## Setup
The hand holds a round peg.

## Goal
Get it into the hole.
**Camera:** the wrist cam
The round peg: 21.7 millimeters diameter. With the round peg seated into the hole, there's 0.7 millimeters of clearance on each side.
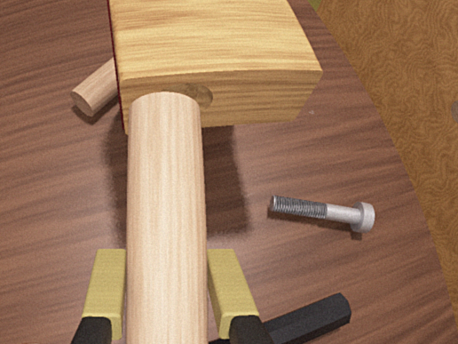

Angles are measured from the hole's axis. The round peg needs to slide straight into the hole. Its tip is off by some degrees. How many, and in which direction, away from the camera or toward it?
2 degrees, toward the camera.
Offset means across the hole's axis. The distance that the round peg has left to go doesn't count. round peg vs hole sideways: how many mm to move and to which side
6.3 mm, right
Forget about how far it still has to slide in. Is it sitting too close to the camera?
Yes
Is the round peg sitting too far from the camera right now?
No
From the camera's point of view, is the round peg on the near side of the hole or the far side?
The near side.
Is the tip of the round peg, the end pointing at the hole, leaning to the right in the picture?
Yes
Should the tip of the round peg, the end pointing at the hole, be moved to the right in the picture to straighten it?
No
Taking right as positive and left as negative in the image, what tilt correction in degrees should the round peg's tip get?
-8°
